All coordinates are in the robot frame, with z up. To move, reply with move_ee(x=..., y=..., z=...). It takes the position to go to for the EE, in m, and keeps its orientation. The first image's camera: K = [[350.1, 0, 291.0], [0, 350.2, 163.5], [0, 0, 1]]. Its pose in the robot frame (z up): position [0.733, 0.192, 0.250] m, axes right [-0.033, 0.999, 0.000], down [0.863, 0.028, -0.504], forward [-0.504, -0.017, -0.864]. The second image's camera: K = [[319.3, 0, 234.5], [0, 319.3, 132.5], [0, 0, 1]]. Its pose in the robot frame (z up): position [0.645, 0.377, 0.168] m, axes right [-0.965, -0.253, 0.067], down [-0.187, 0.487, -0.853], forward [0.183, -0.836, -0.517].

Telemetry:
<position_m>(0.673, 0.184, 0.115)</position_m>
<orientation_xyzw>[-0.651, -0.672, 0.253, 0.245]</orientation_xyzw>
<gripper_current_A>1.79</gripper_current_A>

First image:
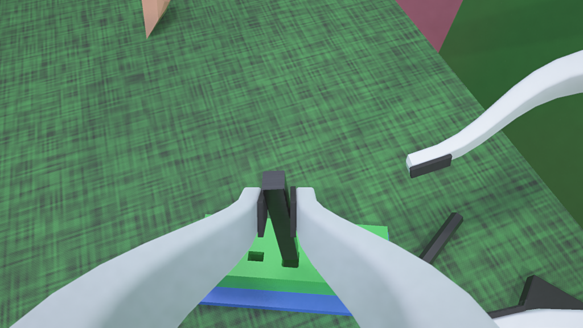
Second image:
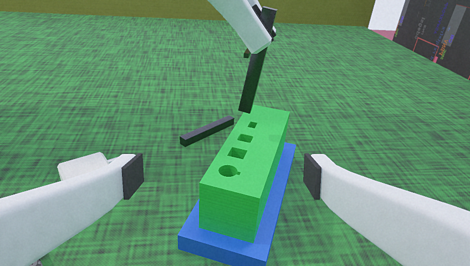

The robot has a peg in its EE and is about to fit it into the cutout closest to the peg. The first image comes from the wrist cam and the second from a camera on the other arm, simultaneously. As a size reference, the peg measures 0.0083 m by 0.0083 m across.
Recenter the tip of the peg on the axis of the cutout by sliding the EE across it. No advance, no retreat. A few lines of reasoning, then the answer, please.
Now at (0.673, 0.184, 0.115)
Move by (-0.002, 0.000, 0.000)
x: 0.673 - 0.002 = 0.671
y: 0.184 + 0.000 = 0.184
z: 0.115 + 0.000 = 0.115
So: move_ee(x=0.671, y=0.184, z=0.115)
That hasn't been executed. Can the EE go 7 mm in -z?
move_ee(x=0.673, y=0.184, z=0.108)
